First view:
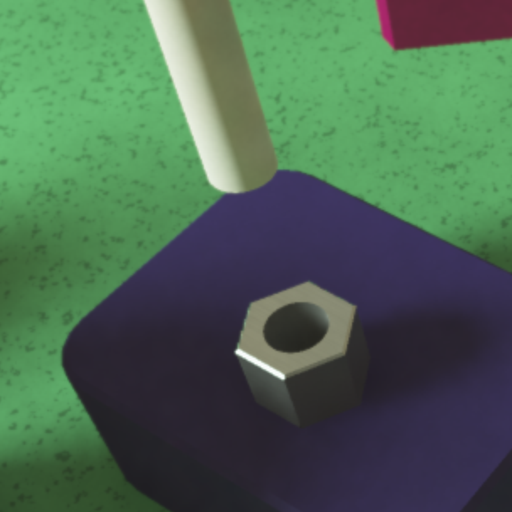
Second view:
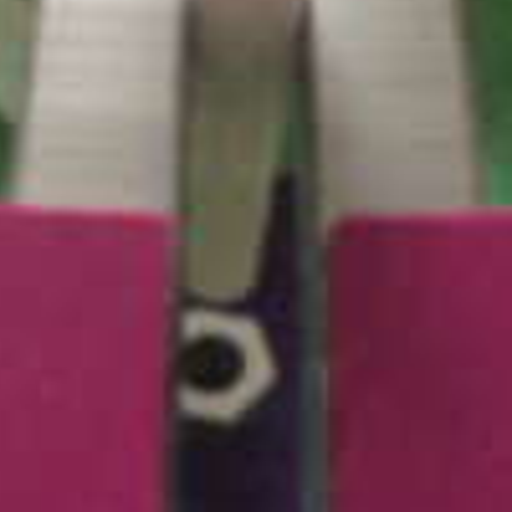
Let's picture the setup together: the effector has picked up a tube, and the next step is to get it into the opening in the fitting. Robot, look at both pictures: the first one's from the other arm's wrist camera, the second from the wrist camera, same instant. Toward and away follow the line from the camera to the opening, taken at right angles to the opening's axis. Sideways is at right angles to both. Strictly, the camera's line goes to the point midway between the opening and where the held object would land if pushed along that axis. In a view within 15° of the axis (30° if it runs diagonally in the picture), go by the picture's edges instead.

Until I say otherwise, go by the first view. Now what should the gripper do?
It's lined up and straight, so push it straight in.
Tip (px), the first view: (243, 168)
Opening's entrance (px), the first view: (296, 327)
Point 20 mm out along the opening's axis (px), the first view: (264, 235)
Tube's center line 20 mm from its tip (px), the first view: (202, 44)
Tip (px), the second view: (217, 268)
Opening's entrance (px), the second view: (210, 363)
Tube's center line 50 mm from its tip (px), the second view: (245, 29)
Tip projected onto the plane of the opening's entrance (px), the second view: (212, 364)
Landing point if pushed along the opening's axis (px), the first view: (296, 325)

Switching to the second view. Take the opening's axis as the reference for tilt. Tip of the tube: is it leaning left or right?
Left.

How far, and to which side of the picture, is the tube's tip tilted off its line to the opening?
2° to the left
